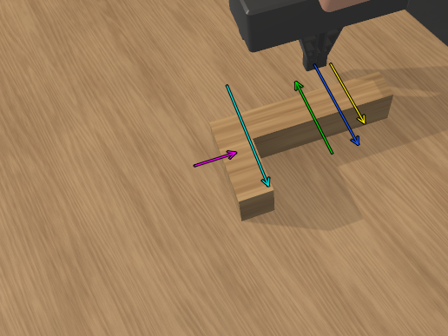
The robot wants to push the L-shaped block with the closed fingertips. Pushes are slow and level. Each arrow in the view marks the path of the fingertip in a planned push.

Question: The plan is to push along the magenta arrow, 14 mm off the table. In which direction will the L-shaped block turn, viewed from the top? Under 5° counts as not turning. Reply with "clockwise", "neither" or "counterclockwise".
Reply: neither

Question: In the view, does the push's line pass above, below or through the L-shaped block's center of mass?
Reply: Through it

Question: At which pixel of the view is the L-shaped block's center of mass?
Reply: [289, 133]

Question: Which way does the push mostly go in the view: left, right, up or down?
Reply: right
